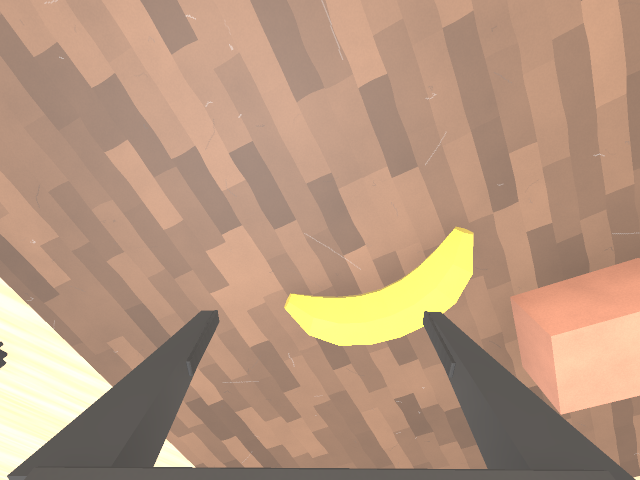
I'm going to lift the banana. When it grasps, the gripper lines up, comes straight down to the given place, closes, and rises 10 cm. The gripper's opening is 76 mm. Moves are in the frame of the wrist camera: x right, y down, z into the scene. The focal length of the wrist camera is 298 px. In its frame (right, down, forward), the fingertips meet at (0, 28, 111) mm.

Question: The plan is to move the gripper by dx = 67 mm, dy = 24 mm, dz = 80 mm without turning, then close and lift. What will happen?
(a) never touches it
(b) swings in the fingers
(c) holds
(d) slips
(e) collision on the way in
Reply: e
